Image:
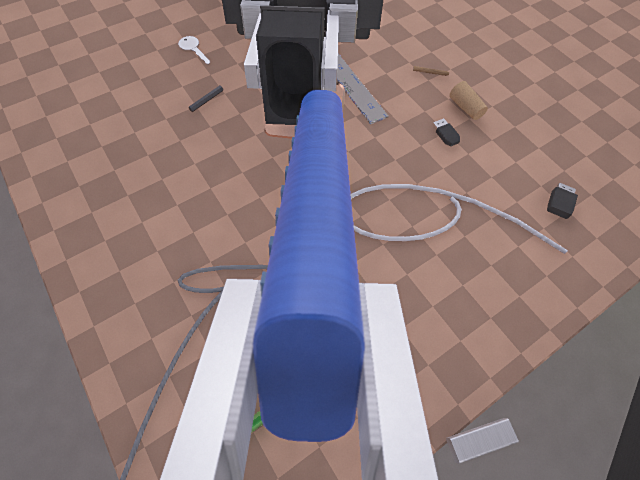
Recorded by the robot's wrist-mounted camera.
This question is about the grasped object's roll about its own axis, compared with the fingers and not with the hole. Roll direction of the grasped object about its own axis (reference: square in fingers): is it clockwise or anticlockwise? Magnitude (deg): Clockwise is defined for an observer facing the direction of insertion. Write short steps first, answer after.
Across its tip, its midline runs from [302, 130] to [339, 131]
Square in the fingers, that would run from [302, 130] to [339, 131]
So it's rolled about 0°
Answer: 0°
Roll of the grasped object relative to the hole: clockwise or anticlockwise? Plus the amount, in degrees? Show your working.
Across its tip, its midline runs from [302, 130] to [339, 131]
Matched to the hole, that would run from [302, 130] to [339, 131]
So it's rolled about 0°
Answer: 0°
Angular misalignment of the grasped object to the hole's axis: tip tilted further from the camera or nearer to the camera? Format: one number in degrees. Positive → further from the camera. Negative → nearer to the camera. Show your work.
Tip at [321, 131]
50 mm back along its center line: [318, 181]
If it were straight, that would be at [316, 216]
The difference has a component of 29.9 px nearer to the camera
At about 1.99 px/mm, that's 29.9 / 1.99 = 15.0 mm
Its back end leans asin(15.0 / 50) = 17° that way, so its tip points further from the camera
Answer: 17
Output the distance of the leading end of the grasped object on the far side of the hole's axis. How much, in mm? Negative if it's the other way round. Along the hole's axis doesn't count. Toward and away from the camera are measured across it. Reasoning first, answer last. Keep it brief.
Tip at [321, 131], hole at [289, 85]
Gap along the axis ≈ 32.5 mm
Pushed straight in, it lands at [323, 90]
Its miss has a component of 0.2 px further from the camera
Scale that way ≈ 1.88 px/mm
Offset = 0.2 / 1.88 = 0.1 mm
Answer: 0.1
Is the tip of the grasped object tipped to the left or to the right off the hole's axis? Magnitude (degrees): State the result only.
right, 1°
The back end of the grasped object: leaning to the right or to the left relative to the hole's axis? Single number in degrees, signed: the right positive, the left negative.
-1
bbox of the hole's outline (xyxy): [264, 43, 312, 120]
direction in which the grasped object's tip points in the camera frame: [0.02, -0.58, 0.82]
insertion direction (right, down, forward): [0.04, -0.80, 0.60]
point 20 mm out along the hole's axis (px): [285, 109]
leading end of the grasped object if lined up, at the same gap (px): [283, 125]
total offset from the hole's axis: 16.7 mm
